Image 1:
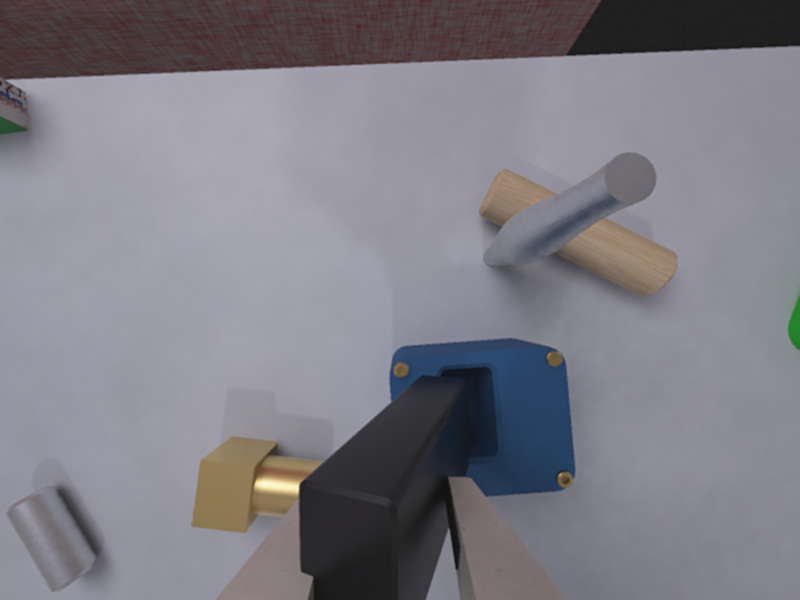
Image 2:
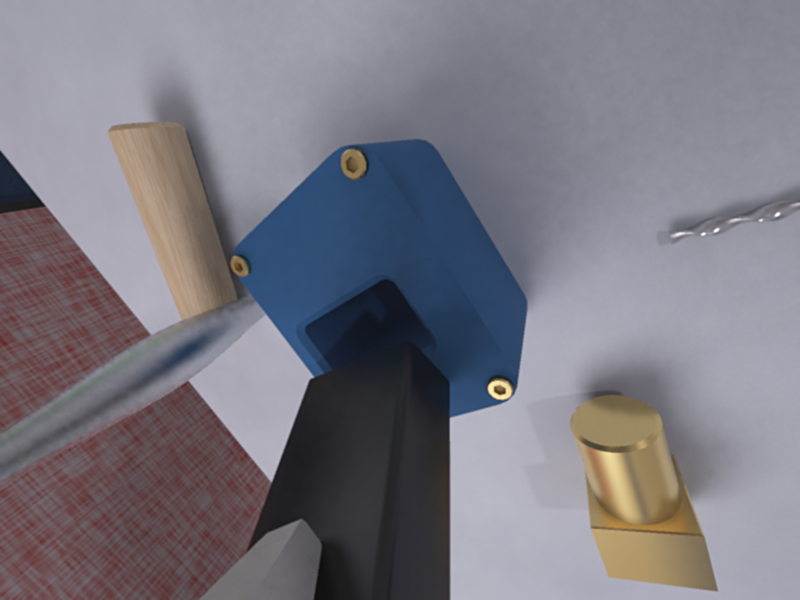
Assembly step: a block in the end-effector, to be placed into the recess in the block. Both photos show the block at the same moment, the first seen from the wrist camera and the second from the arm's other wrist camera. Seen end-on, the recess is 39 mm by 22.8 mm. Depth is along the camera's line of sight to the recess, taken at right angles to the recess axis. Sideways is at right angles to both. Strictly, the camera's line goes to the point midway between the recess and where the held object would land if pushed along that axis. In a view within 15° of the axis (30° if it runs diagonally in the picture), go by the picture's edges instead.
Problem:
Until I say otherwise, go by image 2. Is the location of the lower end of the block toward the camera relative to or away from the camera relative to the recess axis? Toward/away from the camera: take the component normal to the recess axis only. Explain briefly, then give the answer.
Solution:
Image 2: tip at (377, 380), recess at (360, 338)
Image 1: tip at (443, 420), recess at (470, 414)
Let g be the gap along the axis, d the offset away from image 2's camera, and s the offset to the right in image 2
s ≈ 11.5 mm
In image 2 it looks 5.5 mm out along the axis: 0.68 g + 0.73 d - 0.06 s = 5.5
In image 1 it looks -3.8 mm out along the axis: 0.33 g - 0.93 d - 0.15 s = -3.8
Solving: g = 4.9 mm, d = 4.0 mm
Answer: away
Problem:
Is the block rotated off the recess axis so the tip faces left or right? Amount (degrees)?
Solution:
20° left
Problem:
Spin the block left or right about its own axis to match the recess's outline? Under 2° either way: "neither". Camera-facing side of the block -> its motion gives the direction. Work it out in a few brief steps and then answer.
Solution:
Across its tip, its midline runs from (332, 396) to (430, 361)
Matched to the recess, that would run from (335, 398) to (427, 358)
So it's rolled about 5° right
Answer: left
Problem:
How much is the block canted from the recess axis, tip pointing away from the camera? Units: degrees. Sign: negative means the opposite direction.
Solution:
-5
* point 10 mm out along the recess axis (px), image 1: (475, 421)
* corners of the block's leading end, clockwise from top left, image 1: (421, 376), (467, 380), (467, 466), (421, 458)
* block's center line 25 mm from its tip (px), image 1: (427, 447)
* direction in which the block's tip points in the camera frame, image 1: [0.34, -0.05, 0.94]
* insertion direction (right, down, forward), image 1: [0.00, 0.03, 1.00]
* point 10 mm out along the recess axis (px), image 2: (343, 357)
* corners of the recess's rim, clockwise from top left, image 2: (297, 331), (386, 277), (433, 347), (339, 386)
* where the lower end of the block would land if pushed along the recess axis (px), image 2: (384, 370)
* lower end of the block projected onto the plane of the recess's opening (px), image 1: (442, 417)
